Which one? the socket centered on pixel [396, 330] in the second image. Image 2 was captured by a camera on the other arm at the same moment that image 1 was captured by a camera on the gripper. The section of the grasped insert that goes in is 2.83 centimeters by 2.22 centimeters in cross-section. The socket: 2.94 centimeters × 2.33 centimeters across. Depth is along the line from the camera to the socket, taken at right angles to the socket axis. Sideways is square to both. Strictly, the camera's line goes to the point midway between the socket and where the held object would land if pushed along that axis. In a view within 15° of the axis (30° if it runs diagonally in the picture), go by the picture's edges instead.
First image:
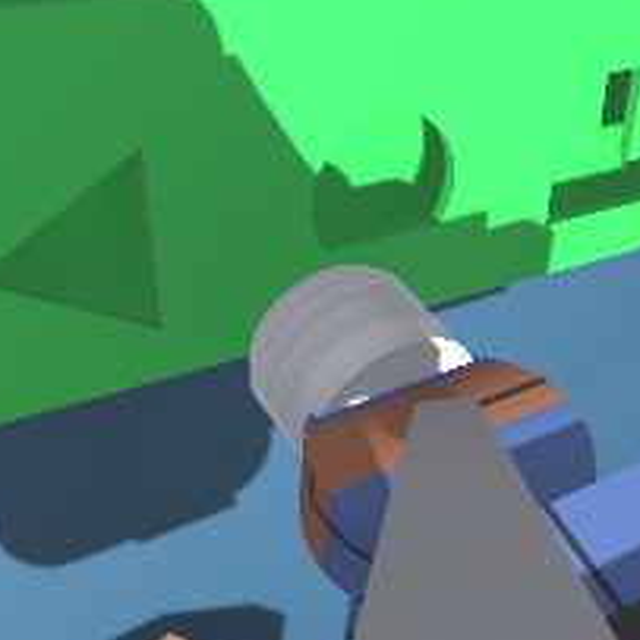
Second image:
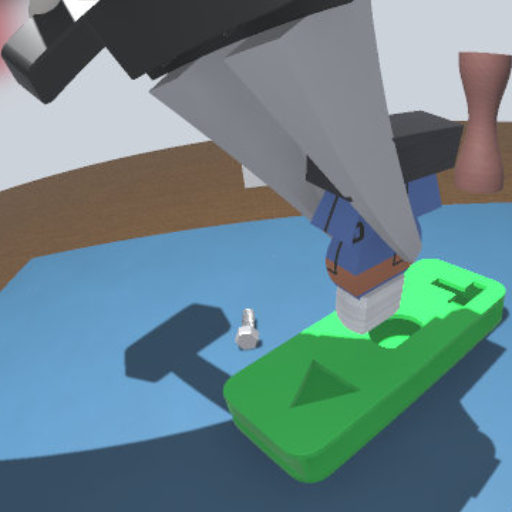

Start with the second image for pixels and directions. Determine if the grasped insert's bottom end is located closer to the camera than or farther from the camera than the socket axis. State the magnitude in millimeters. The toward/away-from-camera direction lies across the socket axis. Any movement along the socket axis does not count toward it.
Closer, 23.7 mm
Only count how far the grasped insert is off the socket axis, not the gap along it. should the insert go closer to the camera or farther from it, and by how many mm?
farther from the camera, 23.7 mm
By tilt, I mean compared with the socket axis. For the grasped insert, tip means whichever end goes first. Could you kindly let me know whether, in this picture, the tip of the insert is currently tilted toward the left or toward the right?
The tip is tilted toward the left.
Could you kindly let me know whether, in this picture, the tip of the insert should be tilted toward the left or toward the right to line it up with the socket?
The tip should be tilted toward the right.
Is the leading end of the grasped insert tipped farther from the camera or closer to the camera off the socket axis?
Farther
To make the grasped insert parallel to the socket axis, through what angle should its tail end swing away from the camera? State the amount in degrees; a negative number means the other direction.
5
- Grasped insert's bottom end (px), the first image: (323, 333)
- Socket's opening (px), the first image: (385, 192)
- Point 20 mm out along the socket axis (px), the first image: (446, 240)
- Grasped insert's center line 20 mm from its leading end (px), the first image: (393, 416)
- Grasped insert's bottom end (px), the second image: (367, 315)
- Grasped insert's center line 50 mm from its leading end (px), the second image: (381, 212)
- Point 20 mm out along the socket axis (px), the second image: (395, 297)
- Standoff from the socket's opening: 26.8 mm
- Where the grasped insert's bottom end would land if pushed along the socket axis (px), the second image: (371, 362)
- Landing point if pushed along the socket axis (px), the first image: (249, 257)
